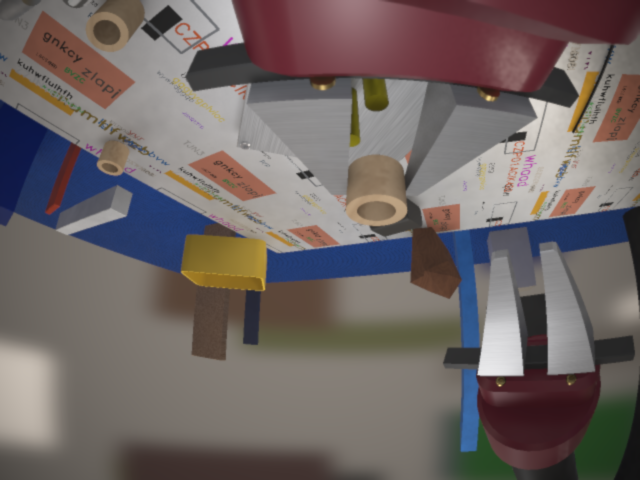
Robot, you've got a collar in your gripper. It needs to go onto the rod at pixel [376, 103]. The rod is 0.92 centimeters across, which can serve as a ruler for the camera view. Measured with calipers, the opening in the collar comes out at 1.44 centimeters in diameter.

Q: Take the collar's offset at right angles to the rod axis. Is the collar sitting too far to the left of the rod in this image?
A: Yes
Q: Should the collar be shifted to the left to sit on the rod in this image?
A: No
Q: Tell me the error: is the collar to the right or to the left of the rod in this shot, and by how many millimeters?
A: To the left, 3.1 millimeters
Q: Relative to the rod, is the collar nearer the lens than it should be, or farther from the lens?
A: Farther
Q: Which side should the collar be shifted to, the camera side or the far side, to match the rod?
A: The camera side, 19.5 mm.
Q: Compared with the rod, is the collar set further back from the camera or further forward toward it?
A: Further back
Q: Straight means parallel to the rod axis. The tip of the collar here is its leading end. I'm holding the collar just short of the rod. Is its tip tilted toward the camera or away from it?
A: Away from the camera.
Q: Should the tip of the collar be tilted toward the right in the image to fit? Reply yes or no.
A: no
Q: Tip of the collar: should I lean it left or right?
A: Left.
